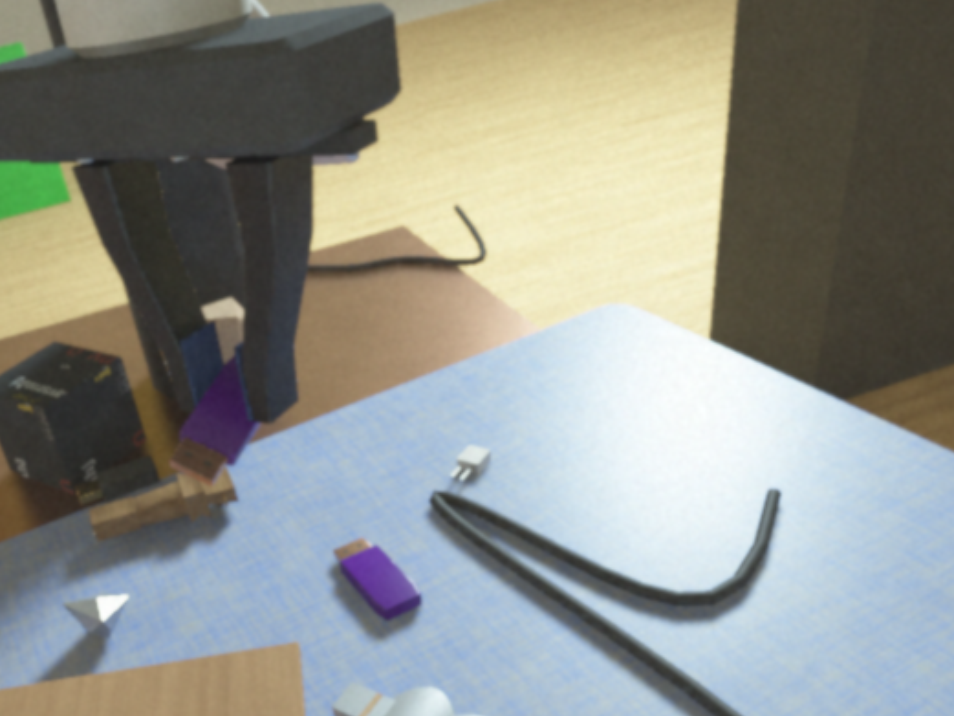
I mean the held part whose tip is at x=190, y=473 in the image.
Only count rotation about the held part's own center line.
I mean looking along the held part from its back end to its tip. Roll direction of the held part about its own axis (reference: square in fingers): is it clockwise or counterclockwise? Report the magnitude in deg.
Counterclockwise, 27.4°

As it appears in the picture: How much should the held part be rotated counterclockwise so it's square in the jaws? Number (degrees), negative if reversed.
27.4

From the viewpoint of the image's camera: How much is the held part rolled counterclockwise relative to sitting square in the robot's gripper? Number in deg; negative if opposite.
-27.4

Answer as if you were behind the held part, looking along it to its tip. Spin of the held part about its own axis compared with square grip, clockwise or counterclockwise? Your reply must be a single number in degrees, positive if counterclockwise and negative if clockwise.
27.4

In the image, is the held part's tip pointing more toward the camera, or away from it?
Toward
